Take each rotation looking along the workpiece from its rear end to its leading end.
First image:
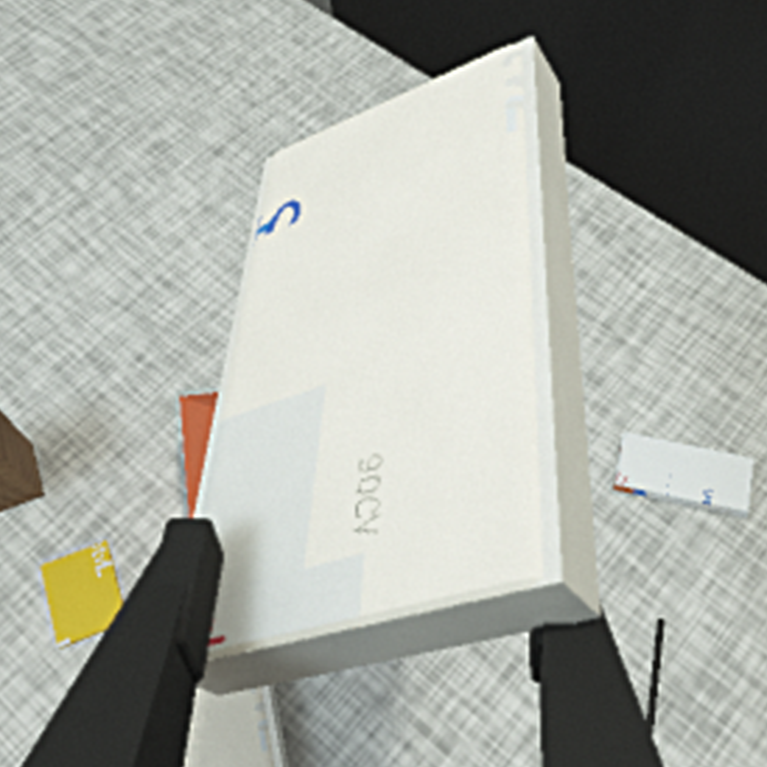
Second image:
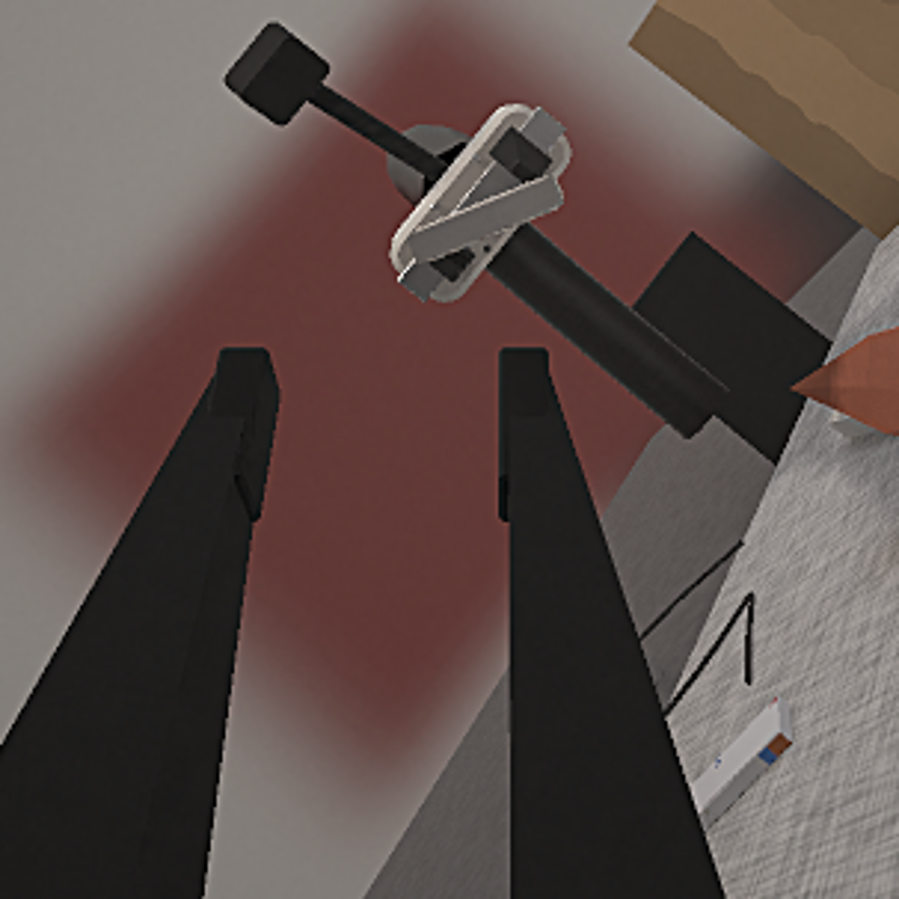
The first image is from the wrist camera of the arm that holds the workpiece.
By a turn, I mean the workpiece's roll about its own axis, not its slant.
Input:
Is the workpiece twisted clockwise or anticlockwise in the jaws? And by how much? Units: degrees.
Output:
28° anticlockwise
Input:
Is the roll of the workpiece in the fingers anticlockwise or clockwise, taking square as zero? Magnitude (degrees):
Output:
28° anticlockwise
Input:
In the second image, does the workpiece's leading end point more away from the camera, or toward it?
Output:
toward
